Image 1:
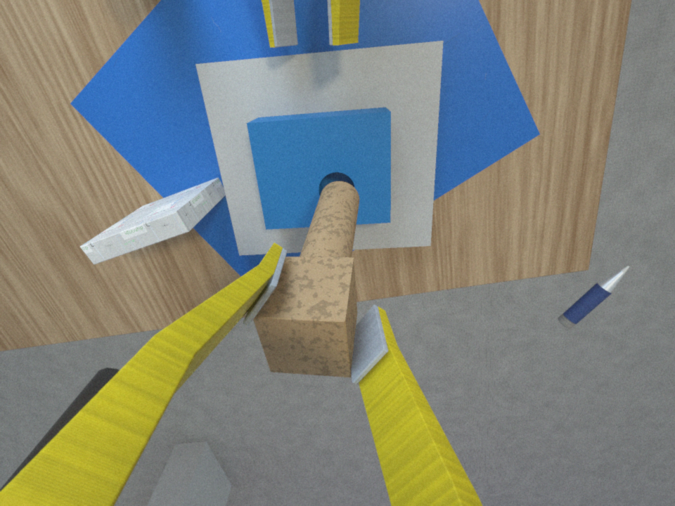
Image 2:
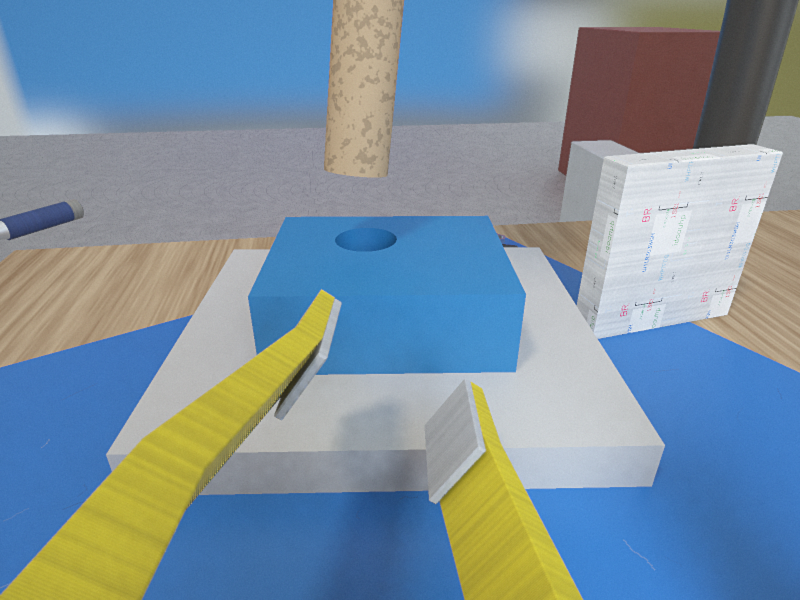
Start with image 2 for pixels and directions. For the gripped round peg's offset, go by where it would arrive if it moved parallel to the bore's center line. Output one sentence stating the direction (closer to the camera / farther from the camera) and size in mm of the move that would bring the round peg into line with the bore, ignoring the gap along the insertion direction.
Move it 3 mm farther from the camera.

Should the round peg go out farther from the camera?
Yes

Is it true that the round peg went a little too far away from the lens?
No

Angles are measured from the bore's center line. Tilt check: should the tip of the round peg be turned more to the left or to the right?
right

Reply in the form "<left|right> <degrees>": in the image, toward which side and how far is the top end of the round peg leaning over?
right 7

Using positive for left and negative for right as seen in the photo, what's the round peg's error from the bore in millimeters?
+4 mm

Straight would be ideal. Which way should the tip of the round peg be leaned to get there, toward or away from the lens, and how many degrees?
Away from the lens, 9°

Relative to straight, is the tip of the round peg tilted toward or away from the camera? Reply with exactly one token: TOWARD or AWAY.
TOWARD
